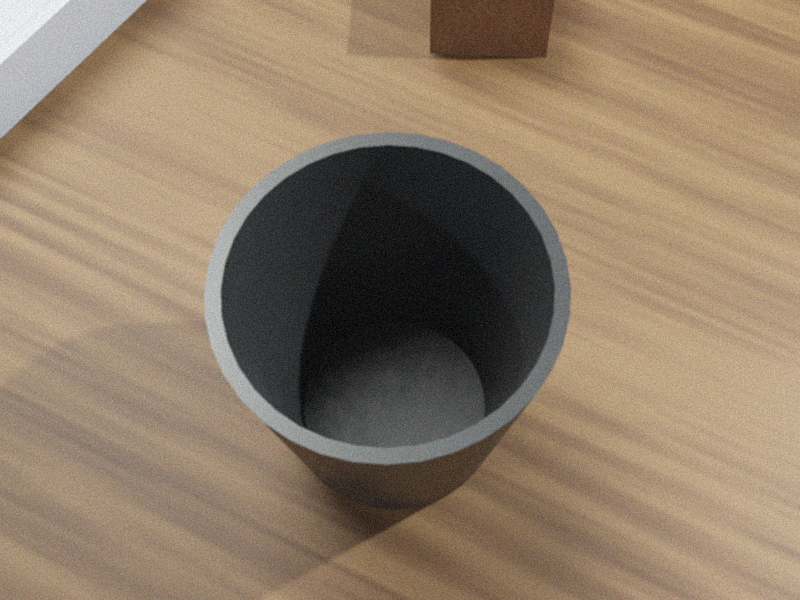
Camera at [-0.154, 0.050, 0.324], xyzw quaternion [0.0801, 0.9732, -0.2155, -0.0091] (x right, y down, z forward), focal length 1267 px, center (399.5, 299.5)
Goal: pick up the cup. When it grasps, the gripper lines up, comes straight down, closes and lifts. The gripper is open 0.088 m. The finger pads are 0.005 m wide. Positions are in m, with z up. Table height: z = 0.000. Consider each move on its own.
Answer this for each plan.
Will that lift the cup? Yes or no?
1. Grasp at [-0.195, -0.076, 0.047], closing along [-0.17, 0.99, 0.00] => No
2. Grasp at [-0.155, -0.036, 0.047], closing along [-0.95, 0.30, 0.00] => No
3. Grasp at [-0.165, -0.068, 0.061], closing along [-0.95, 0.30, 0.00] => Yes
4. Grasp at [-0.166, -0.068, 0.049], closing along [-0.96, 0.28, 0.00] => Yes
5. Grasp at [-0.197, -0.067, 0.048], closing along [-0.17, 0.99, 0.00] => No
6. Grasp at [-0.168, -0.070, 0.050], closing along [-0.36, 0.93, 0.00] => Yes
